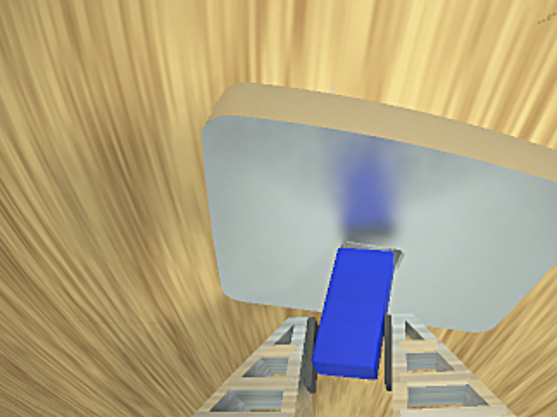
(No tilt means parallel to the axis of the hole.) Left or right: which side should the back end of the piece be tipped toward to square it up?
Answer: Right
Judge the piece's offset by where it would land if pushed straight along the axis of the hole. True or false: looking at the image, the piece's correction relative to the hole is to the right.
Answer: True
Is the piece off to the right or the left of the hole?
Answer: It's off to the left.
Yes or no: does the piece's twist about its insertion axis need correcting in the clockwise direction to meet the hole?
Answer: Yes
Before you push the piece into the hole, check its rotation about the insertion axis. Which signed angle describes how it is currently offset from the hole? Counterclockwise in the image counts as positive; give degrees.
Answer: +16.1°
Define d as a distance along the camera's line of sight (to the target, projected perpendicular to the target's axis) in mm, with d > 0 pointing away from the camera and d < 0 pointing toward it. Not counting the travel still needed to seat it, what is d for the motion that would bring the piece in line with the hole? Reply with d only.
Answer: 4.8
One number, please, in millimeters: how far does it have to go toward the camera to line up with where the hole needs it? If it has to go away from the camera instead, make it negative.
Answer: -4.8 mm
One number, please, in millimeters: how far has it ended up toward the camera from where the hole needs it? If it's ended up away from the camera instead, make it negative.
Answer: +4.8 mm
